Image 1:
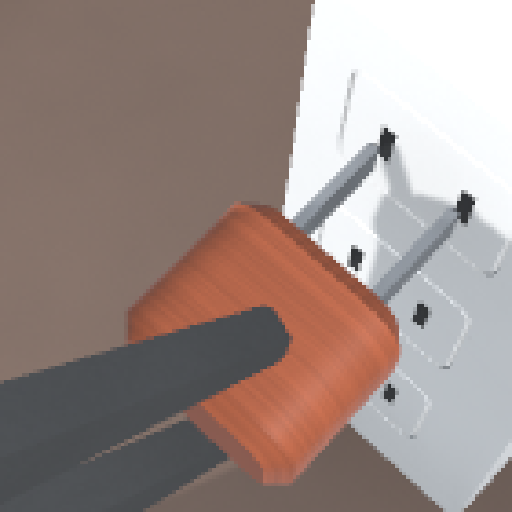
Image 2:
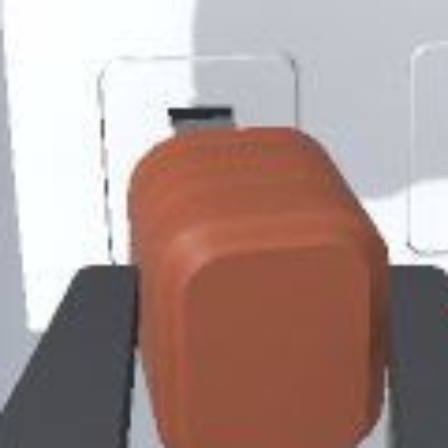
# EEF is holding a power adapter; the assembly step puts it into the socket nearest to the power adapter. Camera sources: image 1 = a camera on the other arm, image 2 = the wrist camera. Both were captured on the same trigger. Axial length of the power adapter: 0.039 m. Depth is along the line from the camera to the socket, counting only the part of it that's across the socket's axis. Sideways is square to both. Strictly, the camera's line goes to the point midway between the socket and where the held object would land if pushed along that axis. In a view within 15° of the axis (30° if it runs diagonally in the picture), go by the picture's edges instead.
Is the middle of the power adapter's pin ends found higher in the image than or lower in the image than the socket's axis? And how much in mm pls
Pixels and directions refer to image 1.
Higher, 0.1 mm
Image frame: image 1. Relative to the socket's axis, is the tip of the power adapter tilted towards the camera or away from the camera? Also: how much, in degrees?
Towards, 6 degrees
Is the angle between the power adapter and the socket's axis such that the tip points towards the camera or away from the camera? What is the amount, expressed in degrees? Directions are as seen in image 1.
Towards, 6 degrees
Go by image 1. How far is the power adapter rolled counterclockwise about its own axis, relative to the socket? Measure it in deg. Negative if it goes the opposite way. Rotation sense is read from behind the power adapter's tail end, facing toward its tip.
-1
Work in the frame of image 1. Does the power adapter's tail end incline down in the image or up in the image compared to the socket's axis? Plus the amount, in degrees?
Down, 2 degrees
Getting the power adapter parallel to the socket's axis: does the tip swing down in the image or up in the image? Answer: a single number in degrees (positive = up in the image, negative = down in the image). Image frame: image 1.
-2
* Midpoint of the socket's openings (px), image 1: [424, 176]
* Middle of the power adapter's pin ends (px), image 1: [412, 185]
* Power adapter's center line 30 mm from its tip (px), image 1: [246, 358]
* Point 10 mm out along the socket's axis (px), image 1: [371, 226]
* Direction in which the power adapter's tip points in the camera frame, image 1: [0.69, -0.67, 0.28]
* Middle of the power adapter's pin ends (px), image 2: [203, 177]
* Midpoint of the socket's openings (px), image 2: [203, 168]
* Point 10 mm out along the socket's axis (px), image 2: [208, 208]
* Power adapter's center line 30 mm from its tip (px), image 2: [257, 311]
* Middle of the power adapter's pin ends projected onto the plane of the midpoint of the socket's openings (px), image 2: [202, 169]
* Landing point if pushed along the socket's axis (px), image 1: [424, 174]
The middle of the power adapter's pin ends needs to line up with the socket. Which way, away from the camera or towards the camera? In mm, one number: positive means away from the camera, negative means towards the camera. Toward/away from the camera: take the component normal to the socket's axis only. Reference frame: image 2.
-0.1
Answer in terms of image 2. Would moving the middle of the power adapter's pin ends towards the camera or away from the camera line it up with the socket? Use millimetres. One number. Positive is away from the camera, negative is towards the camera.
-0.1
